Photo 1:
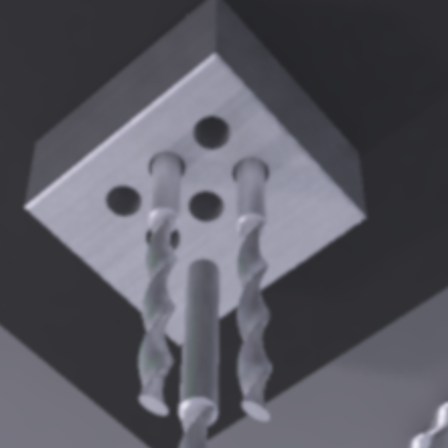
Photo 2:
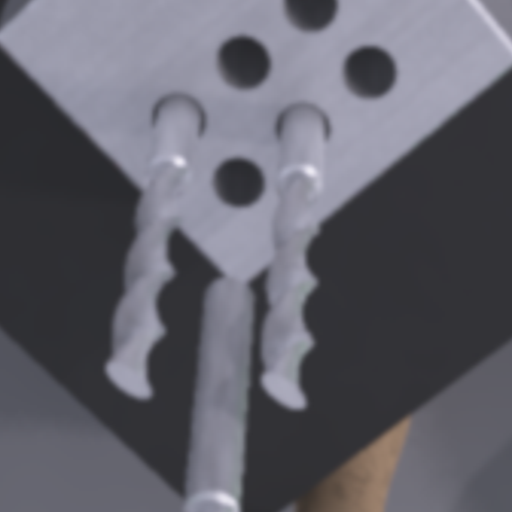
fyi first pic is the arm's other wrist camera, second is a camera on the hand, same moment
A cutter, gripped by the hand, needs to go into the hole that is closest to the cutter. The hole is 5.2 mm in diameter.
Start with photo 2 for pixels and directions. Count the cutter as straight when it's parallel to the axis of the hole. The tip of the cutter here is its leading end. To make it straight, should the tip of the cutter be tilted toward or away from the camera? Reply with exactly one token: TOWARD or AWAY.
AWAY
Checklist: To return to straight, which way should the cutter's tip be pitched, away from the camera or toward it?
The tip should be pitched 6° away from the camera.
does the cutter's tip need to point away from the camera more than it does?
yes
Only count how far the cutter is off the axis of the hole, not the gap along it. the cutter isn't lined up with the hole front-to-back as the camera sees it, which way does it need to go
back, away from the camera
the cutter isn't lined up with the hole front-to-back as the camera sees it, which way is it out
forward, toward the camera
